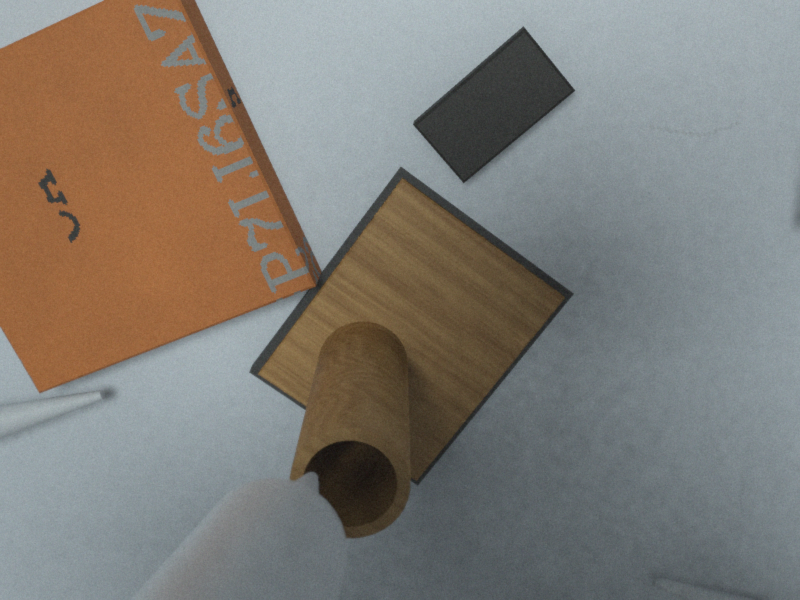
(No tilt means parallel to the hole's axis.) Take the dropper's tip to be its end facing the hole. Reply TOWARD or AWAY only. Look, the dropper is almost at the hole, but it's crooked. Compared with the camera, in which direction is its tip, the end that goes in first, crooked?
AWAY
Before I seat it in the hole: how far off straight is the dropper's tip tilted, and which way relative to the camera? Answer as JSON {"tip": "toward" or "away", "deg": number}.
{"tip": "away", "deg": 15}
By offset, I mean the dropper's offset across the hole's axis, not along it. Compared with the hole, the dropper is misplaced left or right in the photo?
Left
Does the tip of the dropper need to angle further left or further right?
Further left
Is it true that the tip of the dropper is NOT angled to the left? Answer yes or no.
yes
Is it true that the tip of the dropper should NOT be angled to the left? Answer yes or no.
no
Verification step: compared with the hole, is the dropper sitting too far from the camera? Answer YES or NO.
NO
